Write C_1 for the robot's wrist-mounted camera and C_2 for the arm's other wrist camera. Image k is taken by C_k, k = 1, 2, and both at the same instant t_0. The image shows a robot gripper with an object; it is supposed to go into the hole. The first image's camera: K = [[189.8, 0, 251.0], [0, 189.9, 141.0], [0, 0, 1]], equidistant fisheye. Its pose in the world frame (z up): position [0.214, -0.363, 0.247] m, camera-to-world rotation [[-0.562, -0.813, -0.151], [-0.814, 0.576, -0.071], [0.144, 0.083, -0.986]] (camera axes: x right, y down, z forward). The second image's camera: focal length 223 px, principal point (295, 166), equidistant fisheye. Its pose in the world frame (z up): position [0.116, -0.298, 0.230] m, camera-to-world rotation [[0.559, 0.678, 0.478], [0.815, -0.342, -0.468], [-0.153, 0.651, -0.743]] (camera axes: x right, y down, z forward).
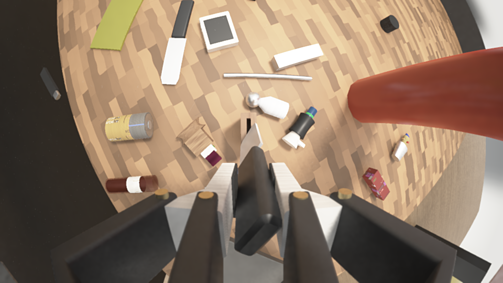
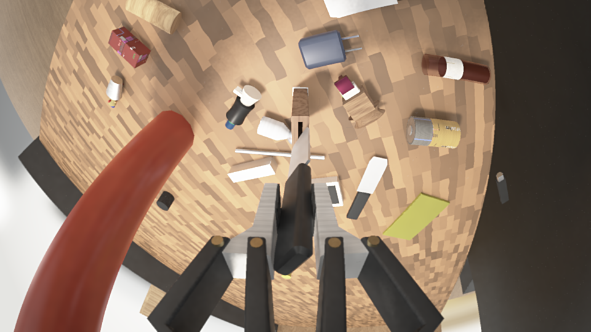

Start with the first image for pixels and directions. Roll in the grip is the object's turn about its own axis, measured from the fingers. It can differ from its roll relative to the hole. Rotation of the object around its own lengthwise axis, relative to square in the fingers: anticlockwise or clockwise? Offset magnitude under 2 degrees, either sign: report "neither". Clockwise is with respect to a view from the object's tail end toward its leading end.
Clockwise
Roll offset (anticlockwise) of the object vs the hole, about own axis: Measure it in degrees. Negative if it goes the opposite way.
-33
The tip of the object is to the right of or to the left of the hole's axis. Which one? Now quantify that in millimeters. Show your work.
Leading end at (248, 132), hole at (248, 132)
Gap along the axis ≈ 1.8 mm
Pushed straight in, it lands at (248, 132)
Its miss has a component of 0.4 px to the left
Scale that way ≈ 1.02 px/mm
Offset = 0.4 / 1.02 = 0.4 mm
Answer: Left, 0.4 mm
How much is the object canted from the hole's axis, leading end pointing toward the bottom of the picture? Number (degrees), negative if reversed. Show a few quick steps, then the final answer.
Leading end at (248, 132)
50 mm back along its center line: (249, 150)
If it were straight, that would be at (248, 135)
The difference has a component of 14.9 px toward the bottom of the picture
At about 1.4 px/mm, that's 14.9 / 1.4 = 10.6 mm
Its tail end leans asin(10.6 / 50) = 12° that way, so its leading end points toward the top of the picture
Answer: -12
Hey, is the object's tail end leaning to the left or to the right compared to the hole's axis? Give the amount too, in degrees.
Right, 2 degrees
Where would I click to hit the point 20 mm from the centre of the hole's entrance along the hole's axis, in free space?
(248, 133)
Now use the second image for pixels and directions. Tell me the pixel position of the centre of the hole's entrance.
(300, 135)
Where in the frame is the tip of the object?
(300, 136)
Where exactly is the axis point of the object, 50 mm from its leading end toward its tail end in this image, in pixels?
(298, 162)
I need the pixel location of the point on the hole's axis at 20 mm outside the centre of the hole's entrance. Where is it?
(300, 148)
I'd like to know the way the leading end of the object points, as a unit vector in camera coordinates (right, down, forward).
[0.05, -0.48, 0.88]
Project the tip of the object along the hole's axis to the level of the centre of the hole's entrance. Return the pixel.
(300, 135)
